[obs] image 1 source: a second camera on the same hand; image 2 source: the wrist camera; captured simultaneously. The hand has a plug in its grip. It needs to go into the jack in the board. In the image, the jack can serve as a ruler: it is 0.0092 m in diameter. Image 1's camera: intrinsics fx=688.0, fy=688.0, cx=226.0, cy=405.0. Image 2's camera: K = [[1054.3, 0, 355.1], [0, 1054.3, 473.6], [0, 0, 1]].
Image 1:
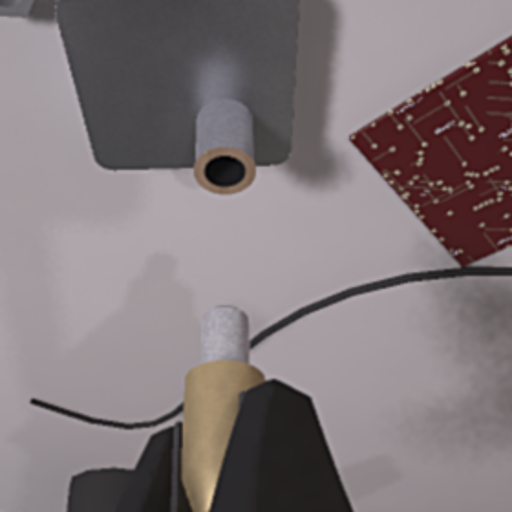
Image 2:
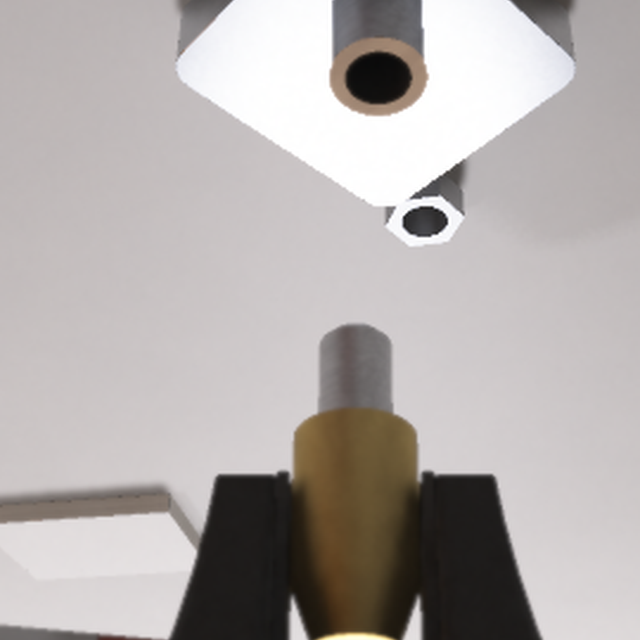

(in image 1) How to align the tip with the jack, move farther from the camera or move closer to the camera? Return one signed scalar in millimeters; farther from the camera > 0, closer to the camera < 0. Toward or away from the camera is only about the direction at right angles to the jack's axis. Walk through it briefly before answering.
Image 1: tip at [225, 314], jack at [224, 171]
Image 2: tip at [355, 337], jack at [378, 78]
Let g be the gap along the axis, d the offset away from image 1's camera, and s the offset to the right in image 1
s ≈ 0.1 mm
In image 1 it looks 25.0 mm out along the axis: 0.69 g + 0.72 d = 25.0
In image 2 it looks 29.2 mm out along the axis: 0.67 g - 0.51 d - 0.54 s = 29.2
Solving: g = 40.5 mm, d = -4.1 mm
Final answer: 4.1
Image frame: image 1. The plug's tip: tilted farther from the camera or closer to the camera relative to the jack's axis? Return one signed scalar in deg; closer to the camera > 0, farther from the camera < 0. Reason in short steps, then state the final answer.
Tip at [225, 314]
20 mm back along its center line: [225, 411]
If it were straight, that would be at [225, 411]
The difference has a component of 0.0 px farther from the camera
At about 2.64 px/mm, that's 0.0 / 2.64 = 0.0 mm
Its rear end leans asin(0.0 / 20) = 0° that way
Final answer: 0
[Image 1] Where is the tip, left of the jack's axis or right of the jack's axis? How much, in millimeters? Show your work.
Tip at [225, 314], jack at [224, 171]
Gap along the axis ≈ 40.4 mm
Pushed straight in, it lands at [225, 156]
Its miss has a component of 0.5 px right
Scale that way ≈ 4.68 px/mm
Offset = 0.5 / 4.68 = 0.1 mm
Final answer: Right, 0.1 mm
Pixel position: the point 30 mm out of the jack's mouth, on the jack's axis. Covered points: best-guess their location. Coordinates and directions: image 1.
[224, 283]
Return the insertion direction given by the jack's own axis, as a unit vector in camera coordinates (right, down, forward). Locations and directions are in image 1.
[0.00, -0.89, 0.46]
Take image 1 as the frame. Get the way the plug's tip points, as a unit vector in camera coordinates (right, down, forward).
[0.00, -0.89, 0.46]
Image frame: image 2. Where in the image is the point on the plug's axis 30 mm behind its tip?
[355, 569]
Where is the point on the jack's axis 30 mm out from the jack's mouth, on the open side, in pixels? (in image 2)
[380, 253]
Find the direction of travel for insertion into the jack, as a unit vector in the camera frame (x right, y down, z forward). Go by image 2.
[0.00, -0.89, 0.46]
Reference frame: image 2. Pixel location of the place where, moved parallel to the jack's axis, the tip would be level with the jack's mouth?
[355, 95]
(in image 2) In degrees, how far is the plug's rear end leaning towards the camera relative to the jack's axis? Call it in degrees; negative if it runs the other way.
0
